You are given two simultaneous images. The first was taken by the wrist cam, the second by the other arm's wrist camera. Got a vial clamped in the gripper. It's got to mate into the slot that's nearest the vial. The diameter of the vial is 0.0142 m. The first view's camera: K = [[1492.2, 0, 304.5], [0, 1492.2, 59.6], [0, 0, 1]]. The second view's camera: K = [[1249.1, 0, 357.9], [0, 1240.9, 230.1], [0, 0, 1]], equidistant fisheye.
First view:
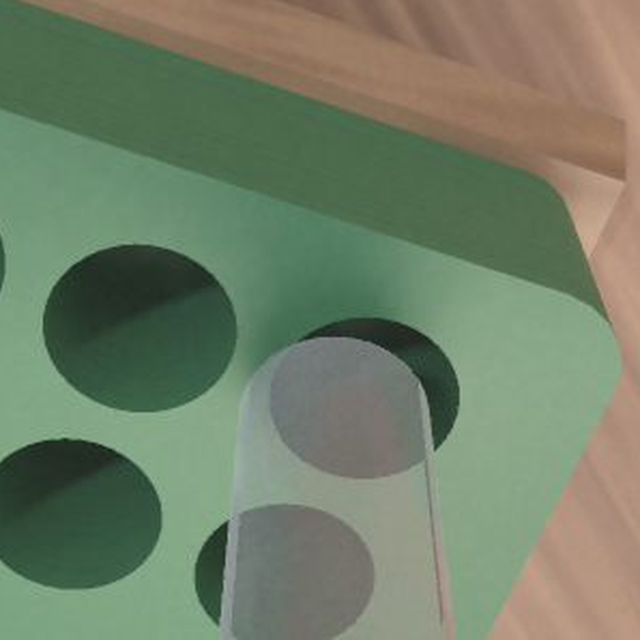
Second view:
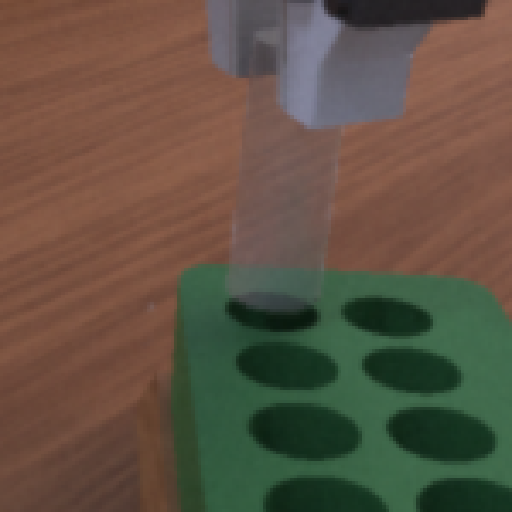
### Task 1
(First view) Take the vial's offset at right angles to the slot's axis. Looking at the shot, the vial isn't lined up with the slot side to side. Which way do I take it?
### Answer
Right
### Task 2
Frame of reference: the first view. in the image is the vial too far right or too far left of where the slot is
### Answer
too far left
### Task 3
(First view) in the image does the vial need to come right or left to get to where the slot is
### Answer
right
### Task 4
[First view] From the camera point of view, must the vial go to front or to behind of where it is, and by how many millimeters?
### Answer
To behind, 2 mm
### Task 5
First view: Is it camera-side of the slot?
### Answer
Yes.
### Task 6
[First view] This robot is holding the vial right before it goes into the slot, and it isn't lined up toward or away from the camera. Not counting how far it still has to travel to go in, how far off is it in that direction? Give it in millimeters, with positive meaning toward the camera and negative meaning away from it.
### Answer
+2 mm
